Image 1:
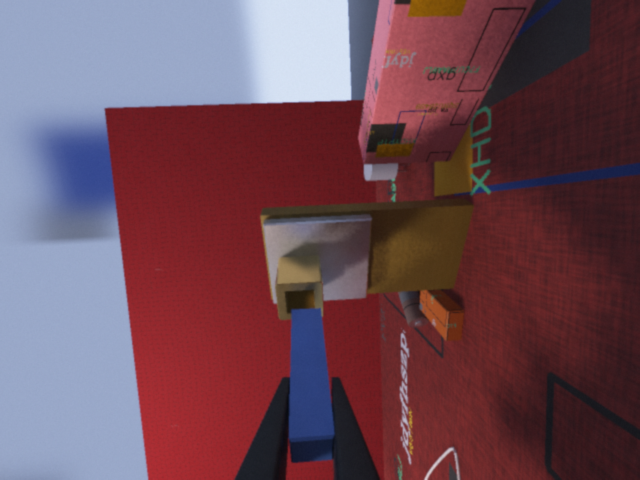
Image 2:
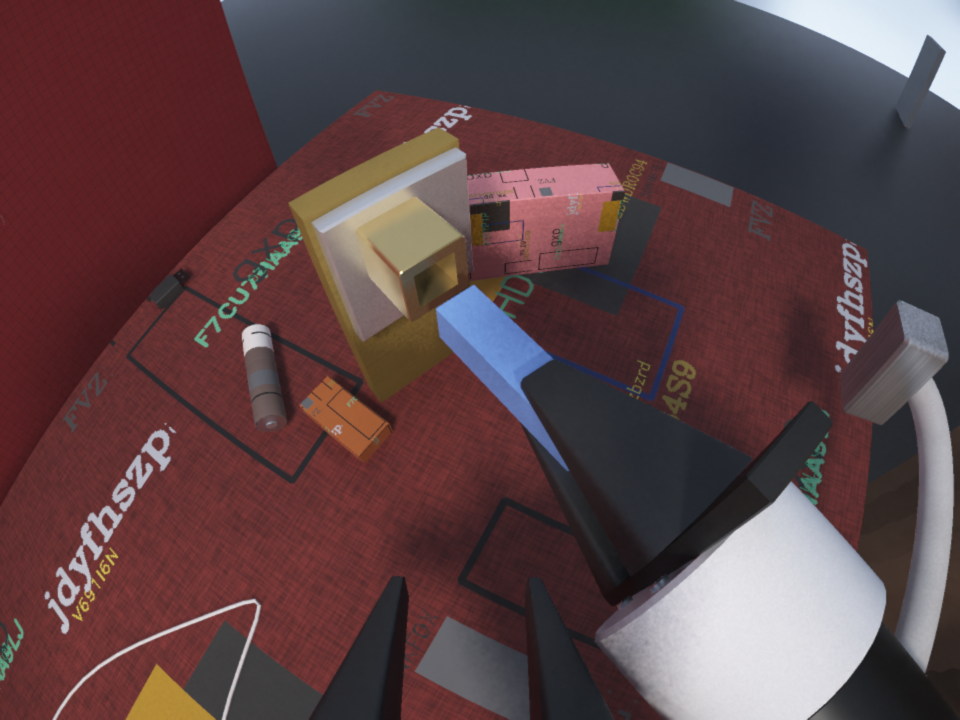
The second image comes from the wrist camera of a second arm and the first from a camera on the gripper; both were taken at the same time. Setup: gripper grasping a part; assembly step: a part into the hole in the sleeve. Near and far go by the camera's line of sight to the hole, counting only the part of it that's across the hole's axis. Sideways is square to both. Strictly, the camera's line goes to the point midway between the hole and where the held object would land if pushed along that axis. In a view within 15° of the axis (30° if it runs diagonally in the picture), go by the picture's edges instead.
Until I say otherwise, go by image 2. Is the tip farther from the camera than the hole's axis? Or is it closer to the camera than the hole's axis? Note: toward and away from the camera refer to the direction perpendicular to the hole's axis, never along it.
farther
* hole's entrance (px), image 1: (300, 301)
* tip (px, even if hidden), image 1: (306, 318)
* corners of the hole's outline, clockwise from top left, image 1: (284, 291), (314, 289), (315, 311), (286, 313)
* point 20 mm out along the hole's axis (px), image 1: (300, 328)
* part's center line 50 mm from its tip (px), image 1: (310, 415)
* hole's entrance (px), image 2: (436, 280)
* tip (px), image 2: (454, 310)
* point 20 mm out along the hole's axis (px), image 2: (474, 317)
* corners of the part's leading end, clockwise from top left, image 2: (436, 307), (470, 286), (471, 312), (440, 332)
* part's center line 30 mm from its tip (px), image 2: (516, 371)
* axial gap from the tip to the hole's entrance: 12 mm
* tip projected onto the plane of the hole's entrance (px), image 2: (433, 289)
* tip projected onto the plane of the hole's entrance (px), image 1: (306, 303)
